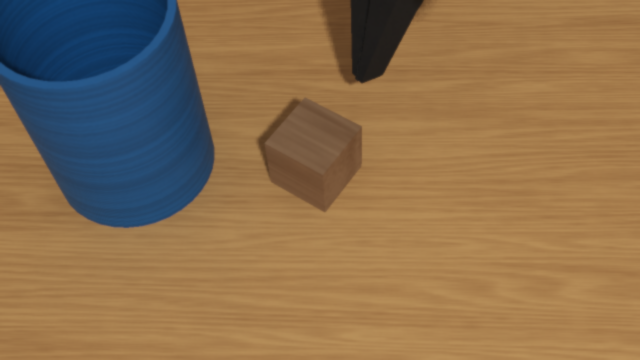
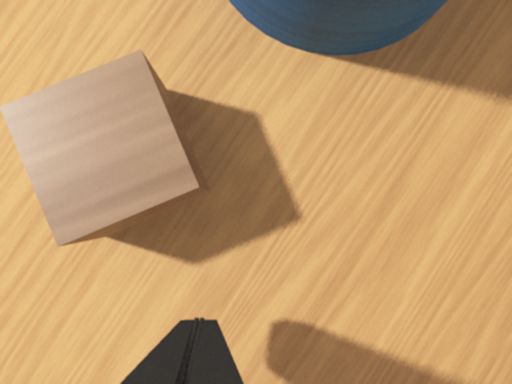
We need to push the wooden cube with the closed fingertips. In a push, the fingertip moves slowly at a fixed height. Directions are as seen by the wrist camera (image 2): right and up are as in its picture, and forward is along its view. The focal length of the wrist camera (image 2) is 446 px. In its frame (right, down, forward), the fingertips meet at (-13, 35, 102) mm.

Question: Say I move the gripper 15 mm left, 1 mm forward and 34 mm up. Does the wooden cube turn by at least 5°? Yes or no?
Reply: No
